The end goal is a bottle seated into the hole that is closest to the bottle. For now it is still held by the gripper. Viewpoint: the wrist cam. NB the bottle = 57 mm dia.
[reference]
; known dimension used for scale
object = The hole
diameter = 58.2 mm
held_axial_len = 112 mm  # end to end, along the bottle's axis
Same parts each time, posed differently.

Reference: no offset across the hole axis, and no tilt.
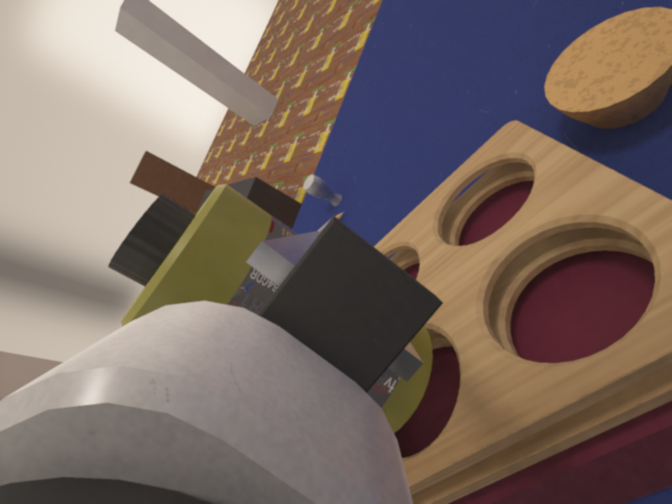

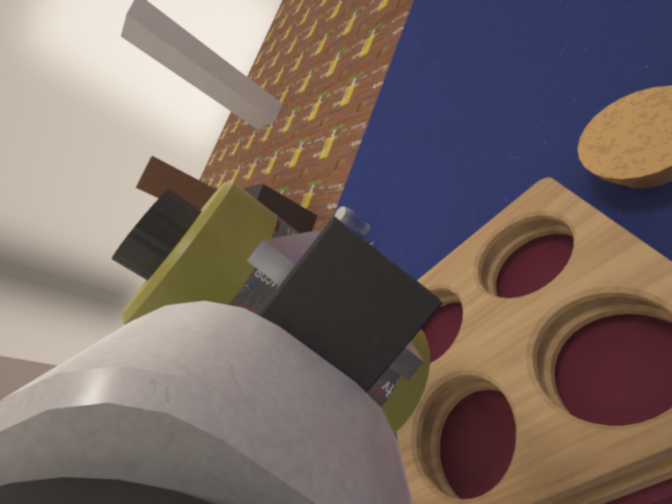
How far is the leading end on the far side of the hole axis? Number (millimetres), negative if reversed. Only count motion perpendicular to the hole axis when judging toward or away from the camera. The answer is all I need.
-2.5
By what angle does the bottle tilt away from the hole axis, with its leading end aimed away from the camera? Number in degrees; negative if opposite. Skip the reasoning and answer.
1
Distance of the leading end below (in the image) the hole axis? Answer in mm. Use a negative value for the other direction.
-2.5
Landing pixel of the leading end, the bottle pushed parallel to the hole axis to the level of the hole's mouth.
x=463, y=427
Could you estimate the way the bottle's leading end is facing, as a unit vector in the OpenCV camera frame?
[0.73, 0.58, 0.37]
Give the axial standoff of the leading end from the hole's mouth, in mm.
58.8

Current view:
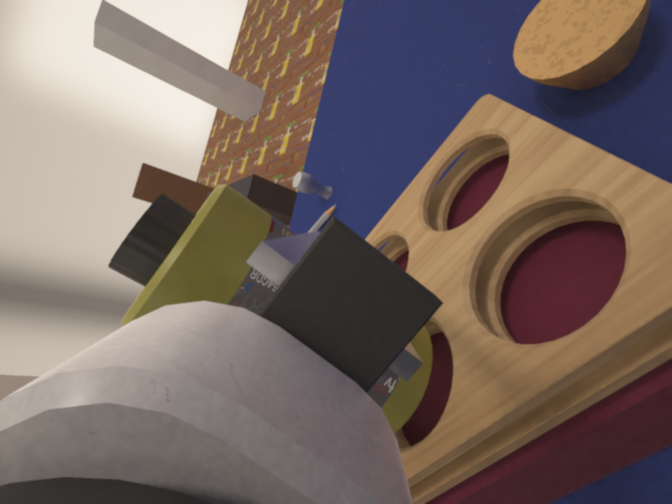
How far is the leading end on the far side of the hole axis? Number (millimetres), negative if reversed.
-3.7
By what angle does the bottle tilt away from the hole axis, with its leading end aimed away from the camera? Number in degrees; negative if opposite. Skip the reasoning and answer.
3
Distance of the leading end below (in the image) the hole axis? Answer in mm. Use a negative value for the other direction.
1.7
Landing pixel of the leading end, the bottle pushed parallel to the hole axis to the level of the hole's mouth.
x=404, y=382
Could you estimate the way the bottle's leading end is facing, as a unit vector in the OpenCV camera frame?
[0.76, 0.54, 0.36]
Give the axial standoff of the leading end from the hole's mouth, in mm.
12.4

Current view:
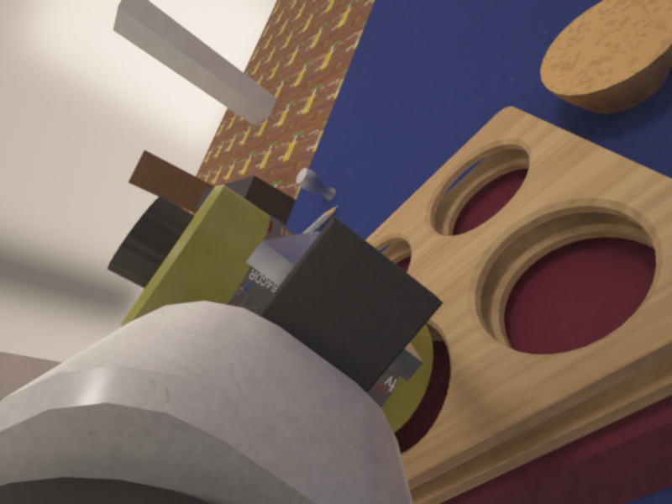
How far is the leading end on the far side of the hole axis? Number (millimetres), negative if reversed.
3.7
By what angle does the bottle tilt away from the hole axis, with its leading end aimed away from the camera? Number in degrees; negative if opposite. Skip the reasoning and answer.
0
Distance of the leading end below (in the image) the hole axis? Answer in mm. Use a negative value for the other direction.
-1.3
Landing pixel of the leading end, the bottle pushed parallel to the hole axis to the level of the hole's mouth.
x=387, y=374
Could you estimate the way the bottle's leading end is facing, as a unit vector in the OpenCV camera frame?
[0.77, 0.53, 0.36]
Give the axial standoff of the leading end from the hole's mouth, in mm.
2.0

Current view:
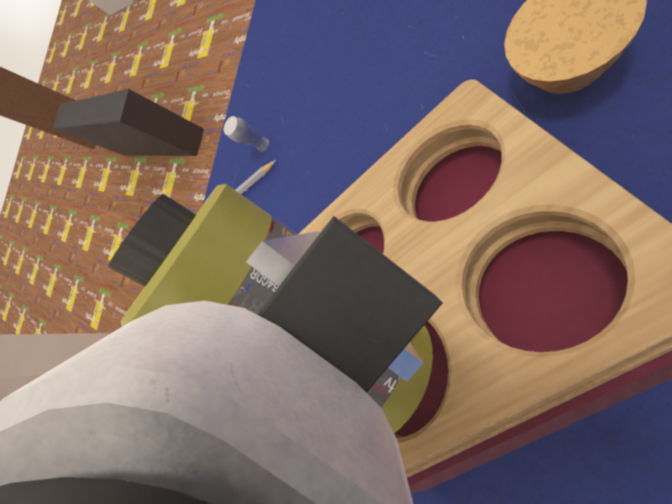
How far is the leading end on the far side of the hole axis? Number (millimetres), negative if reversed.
-5.4
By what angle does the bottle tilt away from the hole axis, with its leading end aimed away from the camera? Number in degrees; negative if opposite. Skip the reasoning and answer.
-17
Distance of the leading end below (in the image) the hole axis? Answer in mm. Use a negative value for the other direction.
3.0
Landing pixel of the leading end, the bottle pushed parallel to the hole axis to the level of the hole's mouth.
x=395, y=377
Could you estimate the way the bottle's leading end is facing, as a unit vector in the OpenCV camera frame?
[0.76, 0.54, 0.36]
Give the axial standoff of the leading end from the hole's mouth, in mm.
10.2

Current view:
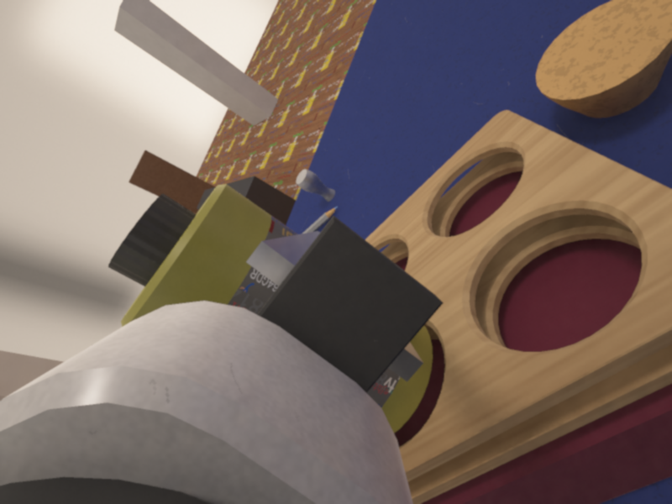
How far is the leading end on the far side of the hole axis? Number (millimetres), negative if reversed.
0.3
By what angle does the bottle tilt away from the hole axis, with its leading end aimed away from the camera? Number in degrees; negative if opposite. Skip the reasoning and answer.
0
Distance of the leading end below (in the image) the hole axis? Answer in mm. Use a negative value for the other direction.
-0.4
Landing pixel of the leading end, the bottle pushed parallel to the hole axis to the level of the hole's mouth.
x=387, y=376
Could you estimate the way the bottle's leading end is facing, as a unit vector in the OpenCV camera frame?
[0.76, 0.54, 0.36]
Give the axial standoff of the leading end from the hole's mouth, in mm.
2.6

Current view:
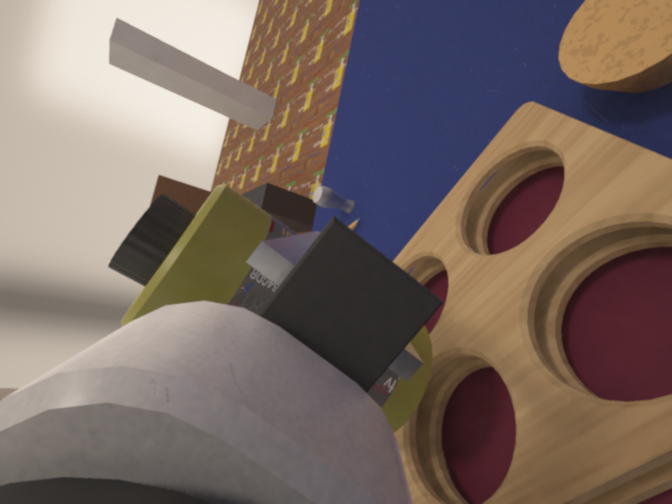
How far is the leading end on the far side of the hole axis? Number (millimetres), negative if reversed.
16.0
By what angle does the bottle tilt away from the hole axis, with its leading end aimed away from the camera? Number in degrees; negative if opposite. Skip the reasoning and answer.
6
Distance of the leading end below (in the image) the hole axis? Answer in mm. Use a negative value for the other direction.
-9.7
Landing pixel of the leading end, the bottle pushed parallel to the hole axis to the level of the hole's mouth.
x=430, y=390
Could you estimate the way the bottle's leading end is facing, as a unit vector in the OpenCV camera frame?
[0.76, 0.54, 0.36]
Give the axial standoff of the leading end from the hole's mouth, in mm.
26.7

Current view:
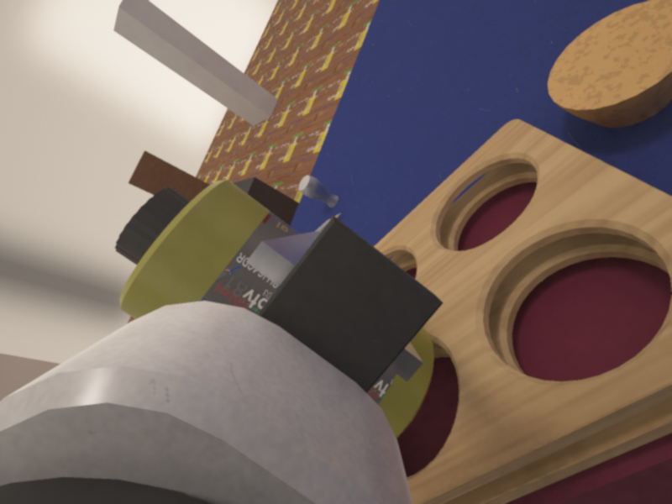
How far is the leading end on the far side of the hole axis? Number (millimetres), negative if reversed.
-1.2
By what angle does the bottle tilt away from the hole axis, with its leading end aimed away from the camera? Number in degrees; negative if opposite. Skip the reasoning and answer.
-9
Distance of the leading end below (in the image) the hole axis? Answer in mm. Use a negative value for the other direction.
-2.3
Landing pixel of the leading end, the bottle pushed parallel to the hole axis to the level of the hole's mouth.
x=401, y=395
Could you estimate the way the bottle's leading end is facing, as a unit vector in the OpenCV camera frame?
[0.78, 0.60, 0.20]
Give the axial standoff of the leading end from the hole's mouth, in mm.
9.5
